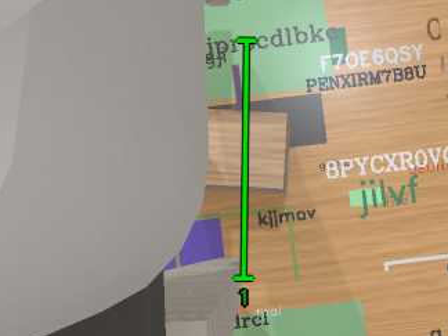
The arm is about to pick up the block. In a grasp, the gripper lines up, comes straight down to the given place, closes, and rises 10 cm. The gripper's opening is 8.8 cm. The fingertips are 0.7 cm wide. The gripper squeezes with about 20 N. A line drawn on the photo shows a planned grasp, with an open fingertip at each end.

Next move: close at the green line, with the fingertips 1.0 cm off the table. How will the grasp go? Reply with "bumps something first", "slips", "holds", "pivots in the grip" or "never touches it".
holds
